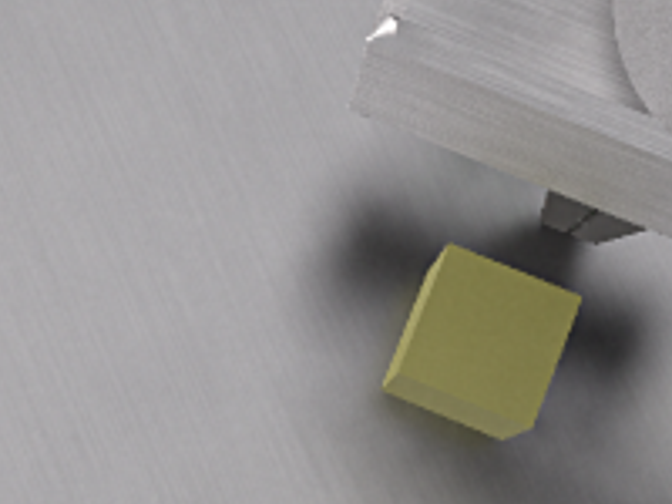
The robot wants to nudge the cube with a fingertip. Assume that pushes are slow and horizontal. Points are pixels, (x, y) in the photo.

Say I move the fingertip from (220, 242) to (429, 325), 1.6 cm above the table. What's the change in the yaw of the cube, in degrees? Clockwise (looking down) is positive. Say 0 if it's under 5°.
0

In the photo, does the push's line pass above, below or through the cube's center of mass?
Through it

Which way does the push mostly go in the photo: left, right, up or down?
right
